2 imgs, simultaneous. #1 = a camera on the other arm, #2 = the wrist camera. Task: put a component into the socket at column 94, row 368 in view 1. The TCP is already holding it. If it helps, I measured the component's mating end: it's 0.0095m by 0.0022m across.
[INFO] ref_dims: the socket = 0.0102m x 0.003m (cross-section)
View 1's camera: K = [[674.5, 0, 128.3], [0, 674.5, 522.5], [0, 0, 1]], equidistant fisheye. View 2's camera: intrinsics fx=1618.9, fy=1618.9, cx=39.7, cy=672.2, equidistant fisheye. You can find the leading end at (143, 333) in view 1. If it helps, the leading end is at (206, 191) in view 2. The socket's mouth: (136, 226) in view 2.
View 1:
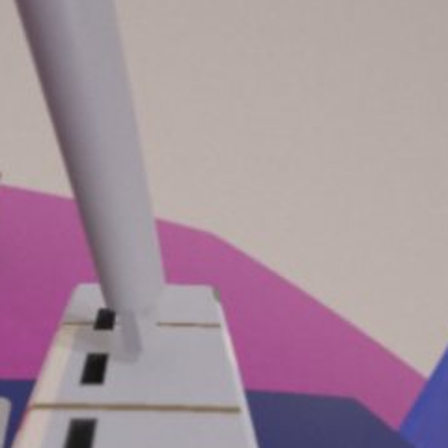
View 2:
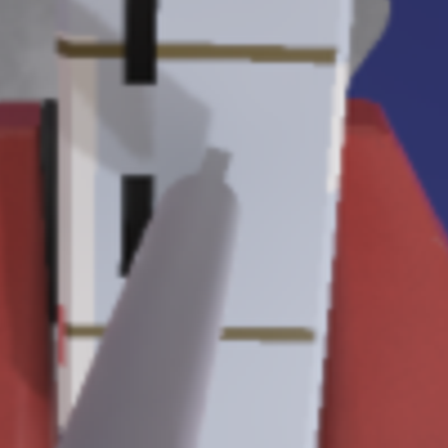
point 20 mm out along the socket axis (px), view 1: (91, 208)
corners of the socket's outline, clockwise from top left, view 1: (86, 352), (109, 352), (103, 385), (78, 385)
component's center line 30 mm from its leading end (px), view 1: (91, 103)
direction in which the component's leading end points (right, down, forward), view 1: [0.20, 0.71, 0.67]
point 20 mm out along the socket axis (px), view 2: (142, 326)
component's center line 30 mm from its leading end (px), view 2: (147, 389)
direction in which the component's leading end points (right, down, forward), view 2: [0.22, -0.71, 0.67]
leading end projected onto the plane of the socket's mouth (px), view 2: (204, 179)
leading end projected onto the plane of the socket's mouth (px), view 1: (143, 354)
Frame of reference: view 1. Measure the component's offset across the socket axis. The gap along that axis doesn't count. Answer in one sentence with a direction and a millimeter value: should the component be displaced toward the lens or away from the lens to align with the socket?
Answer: It should be displaced 4 mm toward the lens.
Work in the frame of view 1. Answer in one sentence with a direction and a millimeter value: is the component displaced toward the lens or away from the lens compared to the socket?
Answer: It is displaced 4 mm away from the lens.
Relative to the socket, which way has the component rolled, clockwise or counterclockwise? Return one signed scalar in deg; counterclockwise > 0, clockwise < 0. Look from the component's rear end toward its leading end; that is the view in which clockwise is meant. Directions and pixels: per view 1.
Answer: -13
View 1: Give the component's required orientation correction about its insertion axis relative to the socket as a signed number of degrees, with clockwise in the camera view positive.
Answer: -13°
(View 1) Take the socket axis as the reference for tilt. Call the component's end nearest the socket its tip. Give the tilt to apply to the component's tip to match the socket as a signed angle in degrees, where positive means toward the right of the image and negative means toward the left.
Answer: -12°
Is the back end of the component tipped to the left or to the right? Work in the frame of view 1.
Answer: left
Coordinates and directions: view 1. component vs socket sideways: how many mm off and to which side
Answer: 6 mm, right
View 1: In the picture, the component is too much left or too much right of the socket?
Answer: Too much right
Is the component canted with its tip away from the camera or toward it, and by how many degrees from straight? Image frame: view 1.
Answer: Tip away from the camera, 7°
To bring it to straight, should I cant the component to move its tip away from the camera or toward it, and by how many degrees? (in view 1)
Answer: Tip toward the camera, 7°
